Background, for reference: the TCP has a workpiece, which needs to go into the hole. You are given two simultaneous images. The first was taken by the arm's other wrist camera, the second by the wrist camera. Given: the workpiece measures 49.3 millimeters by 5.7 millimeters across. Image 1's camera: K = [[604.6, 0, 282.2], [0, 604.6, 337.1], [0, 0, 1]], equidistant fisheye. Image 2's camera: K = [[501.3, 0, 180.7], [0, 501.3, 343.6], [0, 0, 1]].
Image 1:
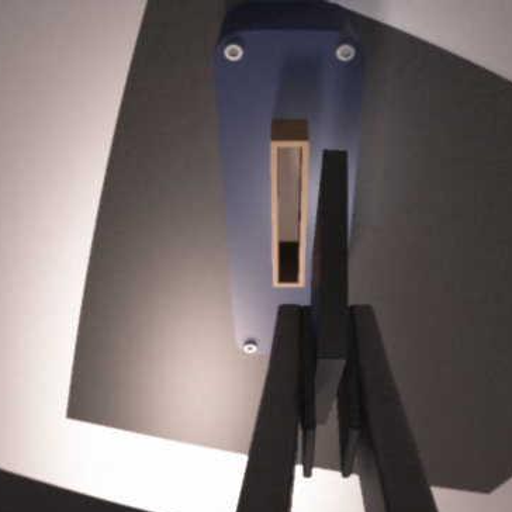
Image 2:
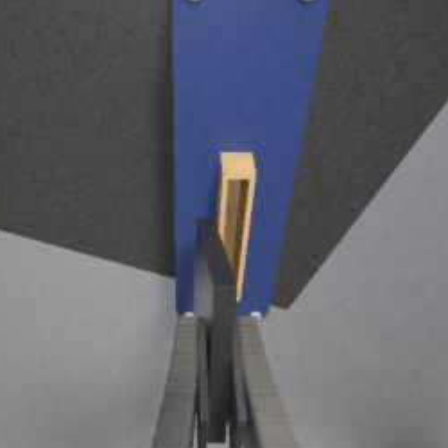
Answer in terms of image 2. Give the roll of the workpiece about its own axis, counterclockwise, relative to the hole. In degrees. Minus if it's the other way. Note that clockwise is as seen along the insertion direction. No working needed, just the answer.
-1
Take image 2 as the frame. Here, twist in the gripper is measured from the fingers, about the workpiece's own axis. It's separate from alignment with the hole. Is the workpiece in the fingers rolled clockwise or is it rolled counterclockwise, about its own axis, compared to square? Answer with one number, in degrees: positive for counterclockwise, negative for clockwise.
-1
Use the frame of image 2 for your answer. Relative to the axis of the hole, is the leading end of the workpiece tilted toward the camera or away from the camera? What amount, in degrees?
away, 17°
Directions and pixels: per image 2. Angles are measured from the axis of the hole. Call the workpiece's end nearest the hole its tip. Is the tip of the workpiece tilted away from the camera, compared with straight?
Yes
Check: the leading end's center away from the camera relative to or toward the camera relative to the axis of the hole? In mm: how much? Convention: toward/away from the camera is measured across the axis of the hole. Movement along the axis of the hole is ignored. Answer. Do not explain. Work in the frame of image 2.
away, 10.0 mm
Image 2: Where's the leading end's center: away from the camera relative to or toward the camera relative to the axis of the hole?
away
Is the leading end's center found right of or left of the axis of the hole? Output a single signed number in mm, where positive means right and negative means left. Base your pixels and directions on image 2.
-11.2
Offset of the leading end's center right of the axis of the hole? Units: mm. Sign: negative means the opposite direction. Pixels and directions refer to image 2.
-11.2
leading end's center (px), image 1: [327, 209]
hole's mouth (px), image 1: [289, 221]
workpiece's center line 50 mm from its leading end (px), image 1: [323, 391]
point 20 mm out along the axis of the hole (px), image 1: [289, 268]
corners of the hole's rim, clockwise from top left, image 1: [277, 146], [302, 146], [299, 283], [278, 283]
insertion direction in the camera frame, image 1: [0.00, -0.76, 0.65]
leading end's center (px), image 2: [202, 287]
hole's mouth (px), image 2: [232, 245]
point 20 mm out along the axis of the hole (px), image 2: [236, 285]
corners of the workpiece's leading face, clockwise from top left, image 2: [196, 217], [214, 217], [208, 347], [192, 347]
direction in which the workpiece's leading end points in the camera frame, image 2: [-0.05, -0.53, 0.84]
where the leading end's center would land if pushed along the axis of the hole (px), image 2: [201, 269]
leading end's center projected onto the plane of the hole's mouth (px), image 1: [325, 190]
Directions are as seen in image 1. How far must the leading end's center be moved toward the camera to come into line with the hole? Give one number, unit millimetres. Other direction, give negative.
-10.4
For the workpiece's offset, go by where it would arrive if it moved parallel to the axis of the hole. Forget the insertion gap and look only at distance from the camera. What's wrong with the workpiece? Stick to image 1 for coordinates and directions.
Too close to the camera.
